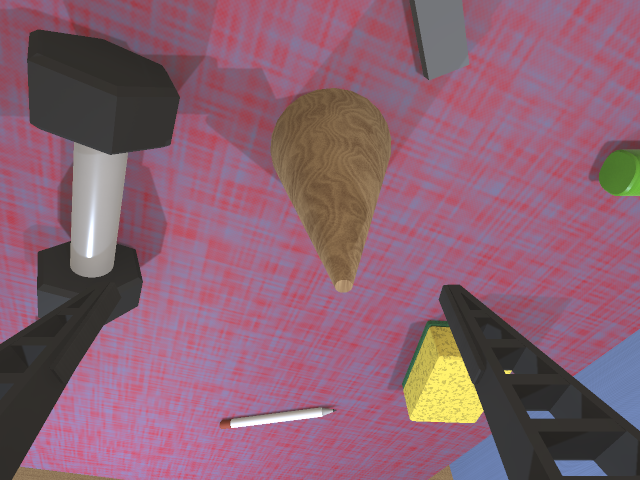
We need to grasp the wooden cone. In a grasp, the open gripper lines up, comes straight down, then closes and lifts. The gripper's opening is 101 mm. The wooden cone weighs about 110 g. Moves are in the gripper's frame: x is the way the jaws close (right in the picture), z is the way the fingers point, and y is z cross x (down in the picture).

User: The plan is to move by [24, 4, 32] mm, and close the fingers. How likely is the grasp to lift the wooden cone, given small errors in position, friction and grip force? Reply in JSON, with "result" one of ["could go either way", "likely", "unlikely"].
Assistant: {"result": "likely"}

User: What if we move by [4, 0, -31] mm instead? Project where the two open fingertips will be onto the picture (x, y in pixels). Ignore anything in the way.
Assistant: [76, 380] and [494, 381]

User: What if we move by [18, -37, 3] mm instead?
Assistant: [148, 179] and [537, 184]
